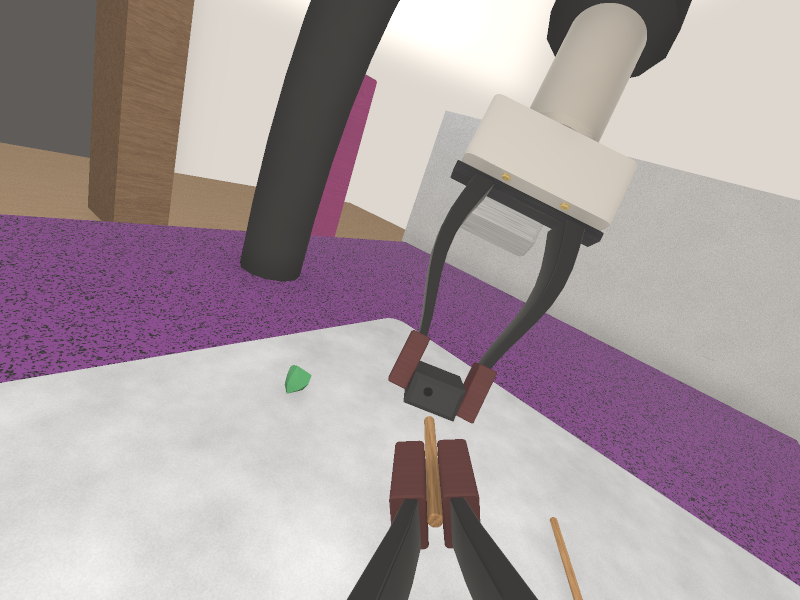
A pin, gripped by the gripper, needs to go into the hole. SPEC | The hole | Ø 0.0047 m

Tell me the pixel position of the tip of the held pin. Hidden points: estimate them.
(429, 420)
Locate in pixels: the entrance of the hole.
(428, 391)
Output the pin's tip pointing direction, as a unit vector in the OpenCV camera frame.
[0.04, -0.17, 0.98]
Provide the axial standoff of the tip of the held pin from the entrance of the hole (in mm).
24.7
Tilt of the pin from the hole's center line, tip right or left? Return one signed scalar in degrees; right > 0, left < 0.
0.6
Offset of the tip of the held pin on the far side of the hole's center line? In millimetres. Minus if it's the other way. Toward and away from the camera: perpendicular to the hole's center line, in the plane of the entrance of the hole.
4.5
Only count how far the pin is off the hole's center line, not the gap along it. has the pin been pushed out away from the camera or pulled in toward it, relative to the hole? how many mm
pushed out away from the camera, 4.5 mm
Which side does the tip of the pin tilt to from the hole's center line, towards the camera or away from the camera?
towards
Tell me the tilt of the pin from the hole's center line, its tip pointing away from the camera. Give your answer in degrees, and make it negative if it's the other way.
-5.0
